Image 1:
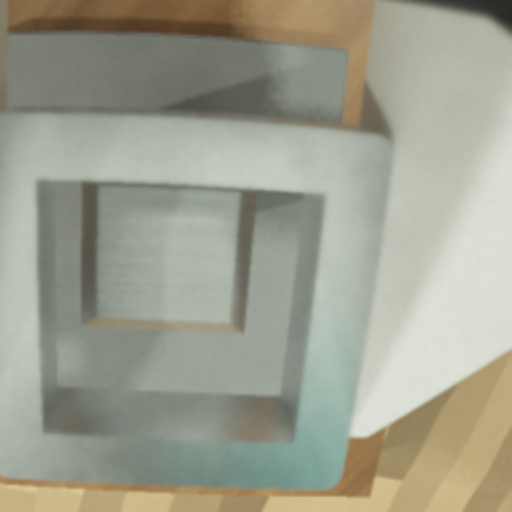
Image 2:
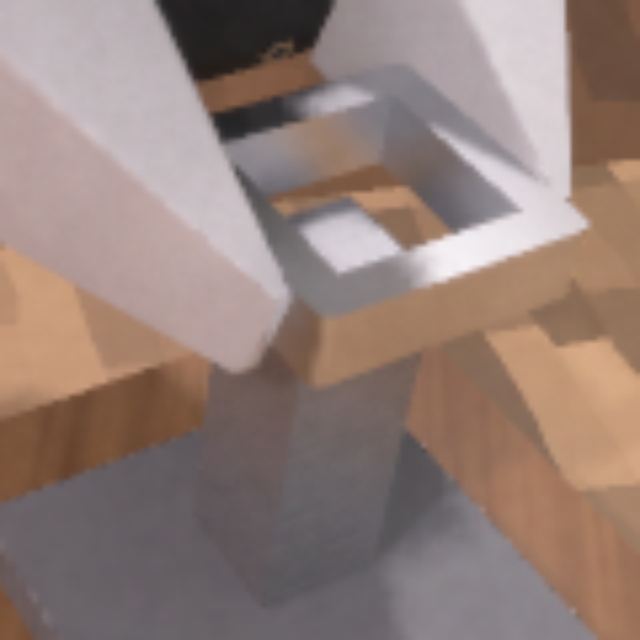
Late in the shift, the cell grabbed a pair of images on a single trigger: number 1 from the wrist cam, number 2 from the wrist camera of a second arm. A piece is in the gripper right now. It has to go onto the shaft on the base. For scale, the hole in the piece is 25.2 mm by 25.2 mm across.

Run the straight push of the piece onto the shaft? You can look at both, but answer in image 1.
No. Shift the piece 2.7 mm toward the camera. Then guide it straight on.

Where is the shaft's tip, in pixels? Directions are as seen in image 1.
(166, 255)

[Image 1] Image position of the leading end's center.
(174, 285)

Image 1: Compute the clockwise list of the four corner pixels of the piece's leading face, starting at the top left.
(1, 106), (365, 125), (321, 440), (12, 427)

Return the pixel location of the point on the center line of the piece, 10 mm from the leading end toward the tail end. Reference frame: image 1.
(174, 319)

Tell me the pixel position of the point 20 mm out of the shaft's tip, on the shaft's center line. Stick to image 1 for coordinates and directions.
(162, 326)

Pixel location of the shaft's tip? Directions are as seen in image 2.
(333, 246)

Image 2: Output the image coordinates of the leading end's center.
(354, 247)

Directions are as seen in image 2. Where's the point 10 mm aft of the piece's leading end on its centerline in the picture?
(367, 180)

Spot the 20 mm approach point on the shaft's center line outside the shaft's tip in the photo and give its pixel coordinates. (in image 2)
(357, 108)

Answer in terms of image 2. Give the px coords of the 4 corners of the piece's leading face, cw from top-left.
(145, 201), (390, 127), (573, 295), (311, 393)

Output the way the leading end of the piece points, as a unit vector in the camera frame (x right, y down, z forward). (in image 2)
[-0.06, 0.74, 0.67]

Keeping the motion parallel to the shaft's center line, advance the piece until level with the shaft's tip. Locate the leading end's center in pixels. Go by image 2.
(352, 257)

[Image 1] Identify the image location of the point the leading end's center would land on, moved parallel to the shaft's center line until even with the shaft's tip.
(174, 280)

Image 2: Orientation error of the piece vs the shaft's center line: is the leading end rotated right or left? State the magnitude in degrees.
0°
